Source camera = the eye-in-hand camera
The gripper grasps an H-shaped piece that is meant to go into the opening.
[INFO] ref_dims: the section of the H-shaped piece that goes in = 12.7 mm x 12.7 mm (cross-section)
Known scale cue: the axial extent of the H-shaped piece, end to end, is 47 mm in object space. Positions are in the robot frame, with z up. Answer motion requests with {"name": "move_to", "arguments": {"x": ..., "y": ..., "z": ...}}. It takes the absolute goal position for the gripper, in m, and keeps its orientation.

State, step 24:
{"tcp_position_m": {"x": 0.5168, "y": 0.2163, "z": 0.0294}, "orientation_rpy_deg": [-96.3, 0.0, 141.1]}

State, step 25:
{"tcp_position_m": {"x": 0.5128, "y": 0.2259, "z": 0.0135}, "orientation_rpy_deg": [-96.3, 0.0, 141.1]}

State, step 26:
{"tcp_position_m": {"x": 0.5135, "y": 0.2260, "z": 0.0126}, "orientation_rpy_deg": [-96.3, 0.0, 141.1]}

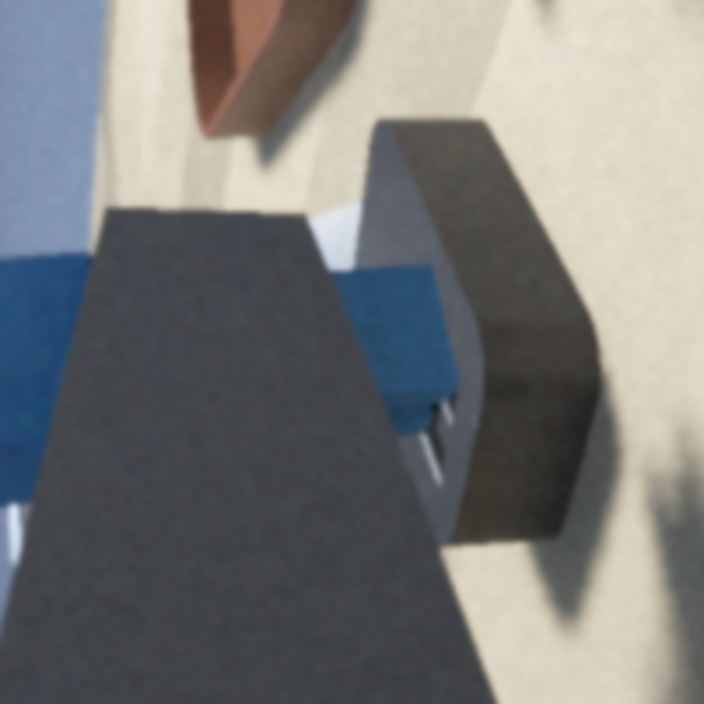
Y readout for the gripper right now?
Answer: 0.2260 m
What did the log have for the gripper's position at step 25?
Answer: {"x": 0.5128, "y": 0.2259, "z": 0.0135}
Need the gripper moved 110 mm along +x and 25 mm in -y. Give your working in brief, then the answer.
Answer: Now at {"x": 0.5135, "y": 0.2260, "z": 0.0126}
Move by {"x": 0.1100, "y": -0.0250, "z": 0.0000}
x: 0.5135 + 0.1100 = 0.6235
y: 0.2260 - 0.0250 = 0.2010
z: 0.0126 + 0.0000 = 0.0126
=> {"name": "move_to", "arguments": {"x": 0.6235, "y": 0.2010, "z": 0.0126}}
